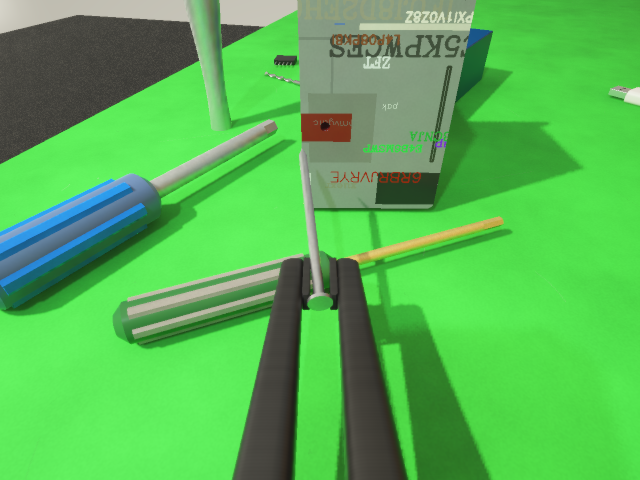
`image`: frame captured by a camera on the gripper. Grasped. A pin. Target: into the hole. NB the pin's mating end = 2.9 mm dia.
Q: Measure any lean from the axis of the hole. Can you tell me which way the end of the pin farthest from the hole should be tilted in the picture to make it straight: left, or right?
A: Left

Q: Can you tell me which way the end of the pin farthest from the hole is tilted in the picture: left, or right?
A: Right

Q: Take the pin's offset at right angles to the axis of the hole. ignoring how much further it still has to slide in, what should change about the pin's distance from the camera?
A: make it closer

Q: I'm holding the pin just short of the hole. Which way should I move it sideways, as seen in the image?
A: Right.

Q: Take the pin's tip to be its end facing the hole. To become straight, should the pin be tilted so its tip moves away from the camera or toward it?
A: It should be tilted so its tip moves away from the camera.

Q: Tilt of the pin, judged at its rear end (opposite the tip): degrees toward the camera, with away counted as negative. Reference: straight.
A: -7.4°
